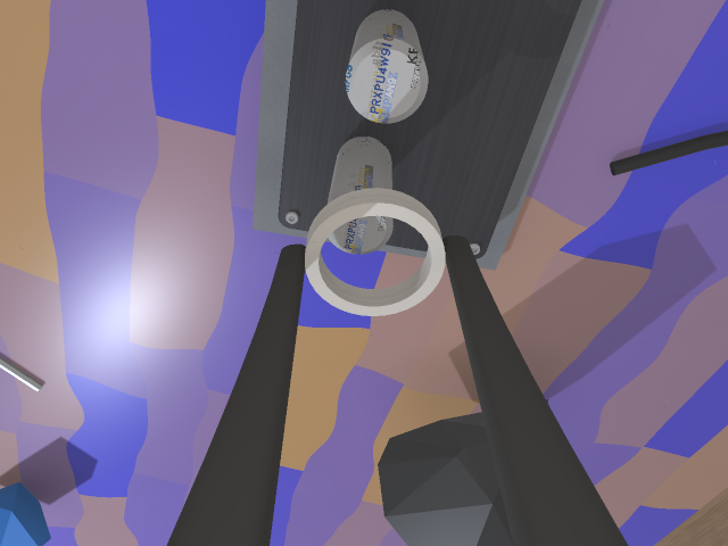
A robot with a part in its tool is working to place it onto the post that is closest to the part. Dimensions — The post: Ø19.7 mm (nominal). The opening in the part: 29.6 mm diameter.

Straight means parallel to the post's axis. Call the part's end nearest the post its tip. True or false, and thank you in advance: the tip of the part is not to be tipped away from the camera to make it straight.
False
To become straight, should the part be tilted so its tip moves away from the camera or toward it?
It should be tilted so its tip moves away from the camera.
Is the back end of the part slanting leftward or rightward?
It slants rightward.
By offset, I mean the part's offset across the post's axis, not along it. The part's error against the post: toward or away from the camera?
Away
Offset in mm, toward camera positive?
-2.3 mm
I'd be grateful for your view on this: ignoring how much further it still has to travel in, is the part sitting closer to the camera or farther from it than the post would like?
farther
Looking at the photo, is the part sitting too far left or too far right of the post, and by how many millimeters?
Too far right, 4.7 mm
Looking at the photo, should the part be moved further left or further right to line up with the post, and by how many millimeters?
Further left, 4.7 mm
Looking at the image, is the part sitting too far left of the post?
No
